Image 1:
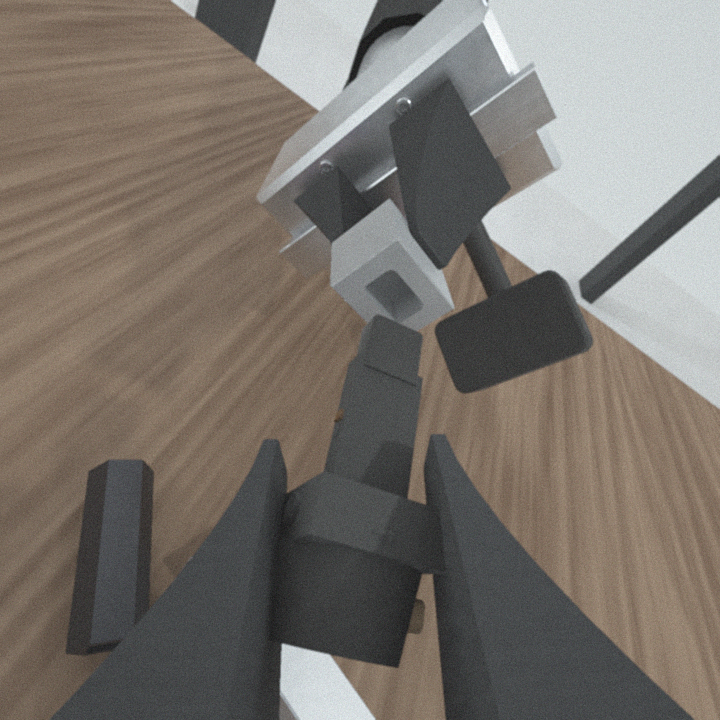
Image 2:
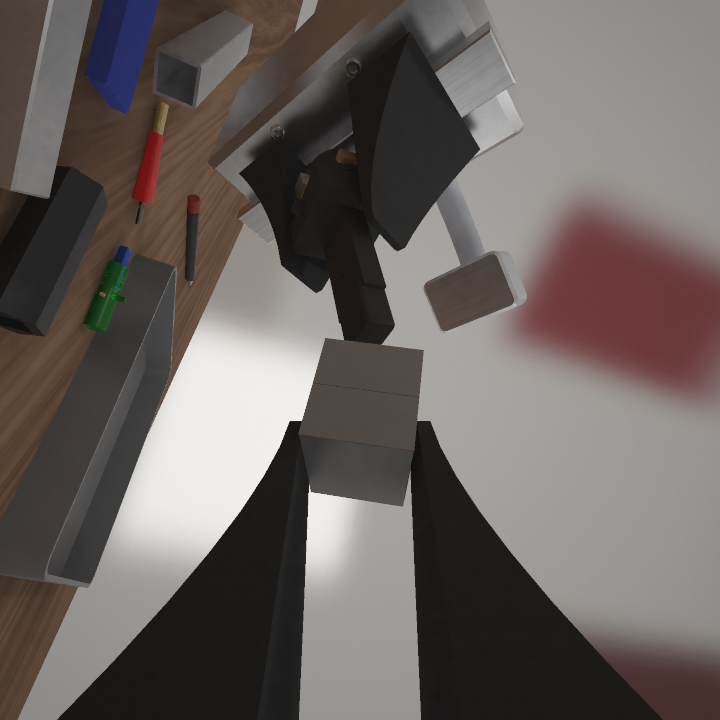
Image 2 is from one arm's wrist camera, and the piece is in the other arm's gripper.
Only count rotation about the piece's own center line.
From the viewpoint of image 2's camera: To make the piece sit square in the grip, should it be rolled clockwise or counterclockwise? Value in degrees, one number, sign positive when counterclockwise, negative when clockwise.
-25
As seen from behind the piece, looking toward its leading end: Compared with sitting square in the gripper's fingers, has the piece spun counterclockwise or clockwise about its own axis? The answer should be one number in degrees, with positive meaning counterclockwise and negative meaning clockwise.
-25
